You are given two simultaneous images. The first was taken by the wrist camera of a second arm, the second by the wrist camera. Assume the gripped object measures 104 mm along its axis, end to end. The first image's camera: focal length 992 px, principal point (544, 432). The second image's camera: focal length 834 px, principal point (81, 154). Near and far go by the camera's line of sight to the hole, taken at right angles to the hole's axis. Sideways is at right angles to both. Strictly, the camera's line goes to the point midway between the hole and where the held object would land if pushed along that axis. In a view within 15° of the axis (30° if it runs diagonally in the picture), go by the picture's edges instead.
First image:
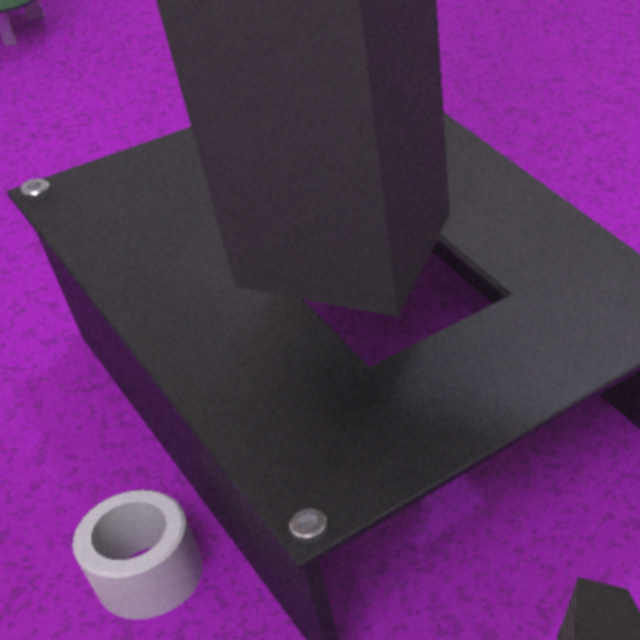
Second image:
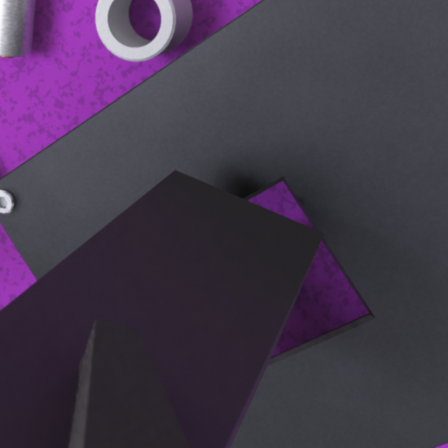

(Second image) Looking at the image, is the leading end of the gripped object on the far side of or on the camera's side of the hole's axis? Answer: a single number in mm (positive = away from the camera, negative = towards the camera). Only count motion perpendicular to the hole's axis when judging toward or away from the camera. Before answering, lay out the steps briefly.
The second image: leading end at (221, 268), hole at (258, 282)
The first image: leading end at (347, 248), hole at (393, 284)
Let g be the gap along the axis, d the offset away from the second image's camera, and s the offset to the right in the second image
s ≈ -8.5 mm
In the second image it looks 1.2 mm out along the axis: 0.42 g + 0.91 d + 0.05 s = 1.2
In the first image it looks 8.0 mm out along the axis: 0.77 g - 0.34 d + 0.54 s = 8.0
Solving: g = 14.2 mm, d = -4.8 mm
So: -4.8
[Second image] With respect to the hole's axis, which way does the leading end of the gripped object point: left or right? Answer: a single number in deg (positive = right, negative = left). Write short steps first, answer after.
Leading end at (221, 268)
30 mm back along its center line: (180, 324)
If it were straight, that would be at (182, 325)
The difference has a component of 2.2 px left
At about 5.5 px/mm, that's 2.2 / 5.5 = 0.4 mm
Its tail end leans asin(0.4 / 30) = 1° that way, so its leading end points right
So: 1
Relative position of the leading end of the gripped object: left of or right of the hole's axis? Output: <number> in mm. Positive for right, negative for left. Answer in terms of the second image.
-8.5
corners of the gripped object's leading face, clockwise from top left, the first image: (302, 189), (450, 214), (397, 316), (235, 286)
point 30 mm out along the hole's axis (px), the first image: (380, 166)
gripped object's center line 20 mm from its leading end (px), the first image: (333, 165)
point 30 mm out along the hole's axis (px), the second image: (228, 337)
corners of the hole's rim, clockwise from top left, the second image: (157, 251), (282, 181), (369, 316), (237, 375)
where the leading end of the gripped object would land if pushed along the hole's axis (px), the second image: (236, 246)
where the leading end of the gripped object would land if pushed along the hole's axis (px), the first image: (355, 301)
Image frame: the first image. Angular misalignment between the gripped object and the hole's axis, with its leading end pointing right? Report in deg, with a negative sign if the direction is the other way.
0
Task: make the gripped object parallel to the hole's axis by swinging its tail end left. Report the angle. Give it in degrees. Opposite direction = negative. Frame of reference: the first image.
0
